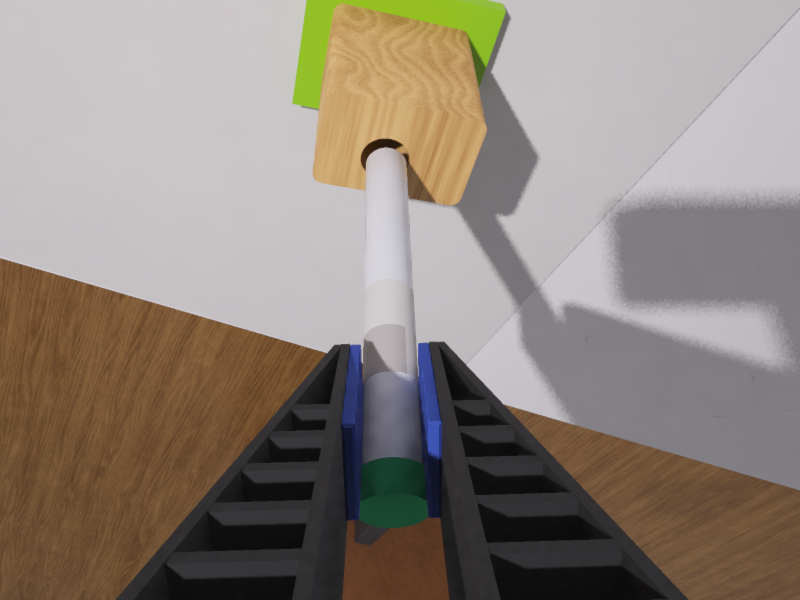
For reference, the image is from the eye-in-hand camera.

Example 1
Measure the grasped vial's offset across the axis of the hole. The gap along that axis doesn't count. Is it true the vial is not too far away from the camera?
No
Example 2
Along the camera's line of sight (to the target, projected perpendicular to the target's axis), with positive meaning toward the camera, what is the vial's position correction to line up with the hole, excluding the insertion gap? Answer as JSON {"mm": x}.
{"mm": 1.1}
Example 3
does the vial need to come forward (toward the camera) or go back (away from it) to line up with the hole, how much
forward, 1.1 mm
